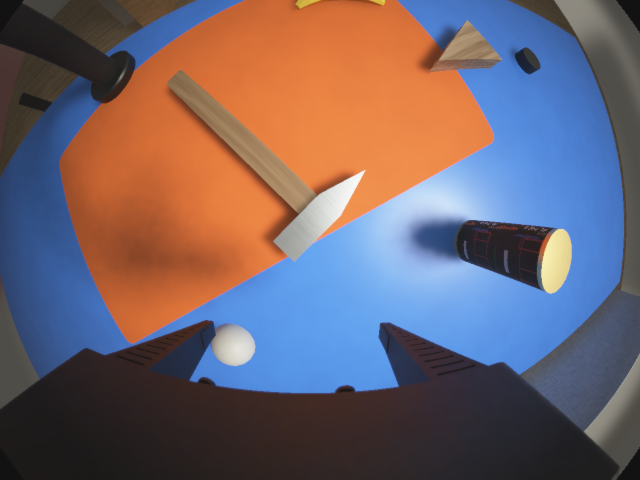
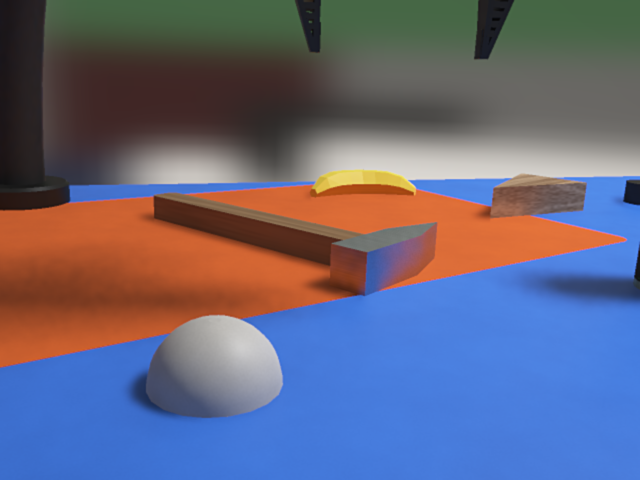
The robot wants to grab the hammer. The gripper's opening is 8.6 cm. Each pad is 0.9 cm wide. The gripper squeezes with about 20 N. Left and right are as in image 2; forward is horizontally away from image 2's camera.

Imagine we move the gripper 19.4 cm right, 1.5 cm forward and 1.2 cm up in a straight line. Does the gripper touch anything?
No.
